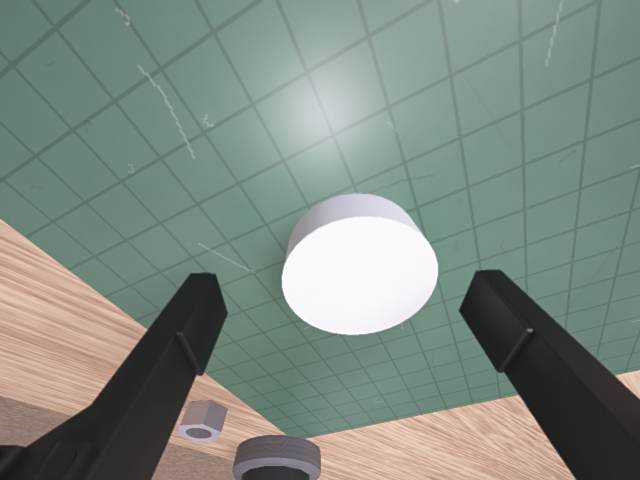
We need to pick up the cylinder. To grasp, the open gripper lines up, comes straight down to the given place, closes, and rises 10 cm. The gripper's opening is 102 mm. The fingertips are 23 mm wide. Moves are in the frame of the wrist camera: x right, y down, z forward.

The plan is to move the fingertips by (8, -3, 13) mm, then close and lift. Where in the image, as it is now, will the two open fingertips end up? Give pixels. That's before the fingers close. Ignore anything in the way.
(251, 280) and (466, 278)

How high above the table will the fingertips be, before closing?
12 mm

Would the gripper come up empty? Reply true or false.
false

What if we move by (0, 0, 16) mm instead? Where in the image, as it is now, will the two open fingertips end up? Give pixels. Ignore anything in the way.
(235, 286) and (445, 284)
